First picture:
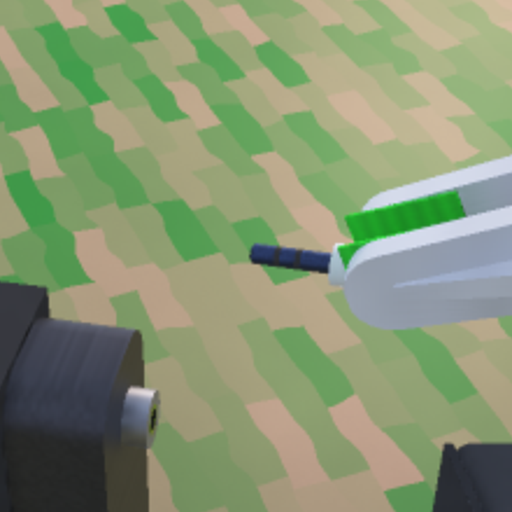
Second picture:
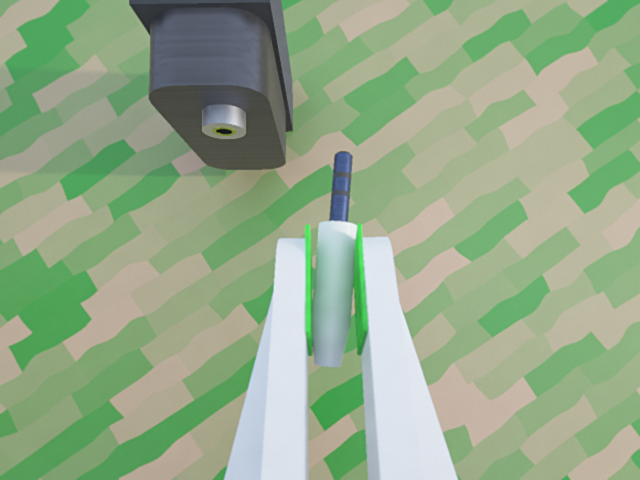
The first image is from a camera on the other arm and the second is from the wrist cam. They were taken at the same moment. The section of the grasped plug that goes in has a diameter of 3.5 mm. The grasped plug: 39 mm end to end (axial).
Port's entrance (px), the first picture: [153, 419]
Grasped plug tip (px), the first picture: [251, 253]
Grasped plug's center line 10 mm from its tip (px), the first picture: [309, 261]
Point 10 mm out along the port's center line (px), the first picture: [212, 428]
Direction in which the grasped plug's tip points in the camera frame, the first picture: [-0.92, -0.16, 0.36]
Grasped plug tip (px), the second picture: [343, 153]
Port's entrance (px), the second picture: [224, 131]
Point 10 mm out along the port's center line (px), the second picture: [223, 173]
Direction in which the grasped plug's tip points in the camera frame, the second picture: [0.08, -0.98, 0.16]
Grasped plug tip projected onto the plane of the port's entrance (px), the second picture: [342, 97]
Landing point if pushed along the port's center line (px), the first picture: [186, 245]
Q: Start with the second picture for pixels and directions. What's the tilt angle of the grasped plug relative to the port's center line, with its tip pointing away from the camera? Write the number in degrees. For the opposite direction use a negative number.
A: +2
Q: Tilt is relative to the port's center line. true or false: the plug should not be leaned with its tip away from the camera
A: true
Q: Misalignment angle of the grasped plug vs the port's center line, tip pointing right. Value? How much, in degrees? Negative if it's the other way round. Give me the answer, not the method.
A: +6
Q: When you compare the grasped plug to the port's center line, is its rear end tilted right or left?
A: Left
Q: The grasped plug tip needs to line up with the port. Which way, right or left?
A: Left
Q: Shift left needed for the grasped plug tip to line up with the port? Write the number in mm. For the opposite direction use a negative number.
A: +24.6
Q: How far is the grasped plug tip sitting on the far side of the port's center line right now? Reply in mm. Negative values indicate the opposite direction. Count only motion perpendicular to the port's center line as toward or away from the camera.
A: -18.9
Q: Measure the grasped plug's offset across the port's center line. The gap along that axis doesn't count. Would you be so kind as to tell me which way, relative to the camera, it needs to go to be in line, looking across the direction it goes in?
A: Away from the camera
